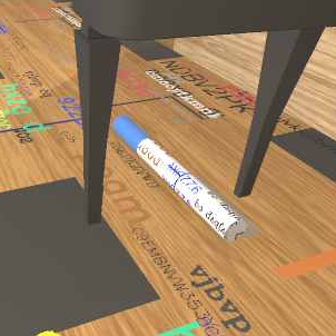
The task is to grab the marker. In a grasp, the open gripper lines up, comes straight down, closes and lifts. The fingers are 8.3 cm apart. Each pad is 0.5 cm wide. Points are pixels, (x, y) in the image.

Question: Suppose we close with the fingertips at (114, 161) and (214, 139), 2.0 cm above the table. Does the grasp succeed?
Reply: No.
